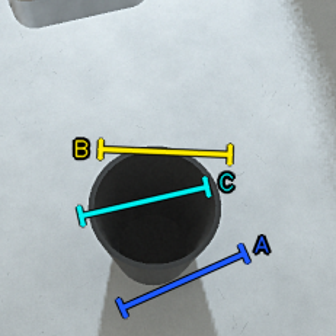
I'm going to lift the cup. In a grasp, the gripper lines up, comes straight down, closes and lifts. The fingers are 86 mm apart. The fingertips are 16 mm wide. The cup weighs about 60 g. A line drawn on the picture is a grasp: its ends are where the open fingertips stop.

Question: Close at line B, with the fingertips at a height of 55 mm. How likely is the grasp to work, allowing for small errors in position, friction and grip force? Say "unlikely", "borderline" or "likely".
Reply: unlikely
